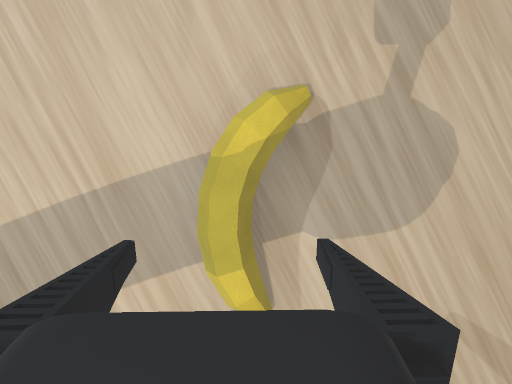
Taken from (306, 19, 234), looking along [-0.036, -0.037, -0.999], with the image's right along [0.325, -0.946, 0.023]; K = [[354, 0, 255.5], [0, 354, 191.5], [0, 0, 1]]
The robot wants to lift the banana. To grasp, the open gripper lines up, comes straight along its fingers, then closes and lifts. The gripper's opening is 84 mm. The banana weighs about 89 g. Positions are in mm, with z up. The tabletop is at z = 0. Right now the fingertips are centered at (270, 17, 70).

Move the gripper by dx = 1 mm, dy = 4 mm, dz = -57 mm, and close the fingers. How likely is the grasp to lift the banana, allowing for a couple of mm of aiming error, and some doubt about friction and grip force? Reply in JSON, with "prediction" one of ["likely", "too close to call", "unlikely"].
{"prediction": "likely"}

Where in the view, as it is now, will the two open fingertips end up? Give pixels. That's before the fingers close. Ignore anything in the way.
(158, 227) and (292, 226)

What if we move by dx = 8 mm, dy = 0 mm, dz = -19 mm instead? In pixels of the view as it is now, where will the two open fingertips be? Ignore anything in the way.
(152, 228) and (314, 227)

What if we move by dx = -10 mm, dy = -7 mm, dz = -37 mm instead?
(162, 256) and (309, 255)

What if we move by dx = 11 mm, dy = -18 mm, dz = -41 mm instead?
(194, 227) and (338, 226)

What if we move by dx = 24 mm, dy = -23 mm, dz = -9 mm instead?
(202, 214) and (372, 213)

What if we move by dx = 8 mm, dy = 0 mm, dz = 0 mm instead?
(141, 234) and (322, 233)

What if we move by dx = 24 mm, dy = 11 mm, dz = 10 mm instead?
(122, 194) and (316, 193)

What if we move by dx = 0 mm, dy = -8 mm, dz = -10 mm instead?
(158, 251) and (328, 250)
